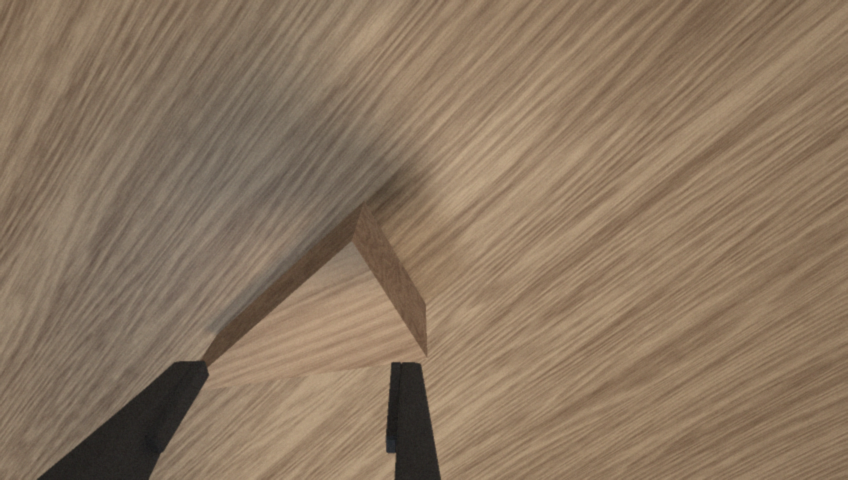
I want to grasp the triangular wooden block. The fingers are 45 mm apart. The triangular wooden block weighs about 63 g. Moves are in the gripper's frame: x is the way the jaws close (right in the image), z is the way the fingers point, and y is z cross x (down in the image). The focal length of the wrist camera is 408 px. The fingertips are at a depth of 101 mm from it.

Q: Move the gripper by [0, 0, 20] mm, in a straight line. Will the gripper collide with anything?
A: No

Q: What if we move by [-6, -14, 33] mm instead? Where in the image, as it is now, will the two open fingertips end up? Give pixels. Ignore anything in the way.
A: [226, 254] and [375, 256]

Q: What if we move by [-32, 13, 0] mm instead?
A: [93, 405] and [269, 405]

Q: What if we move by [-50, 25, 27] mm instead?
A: [106, 364] and [244, 365]

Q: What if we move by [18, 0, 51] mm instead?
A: [324, 263] and [449, 264]

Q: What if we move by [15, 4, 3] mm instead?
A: [276, 370] and [450, 371]

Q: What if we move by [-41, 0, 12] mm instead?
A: [74, 333] and [243, 335]

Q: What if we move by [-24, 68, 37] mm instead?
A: [225, 426] and [338, 426]
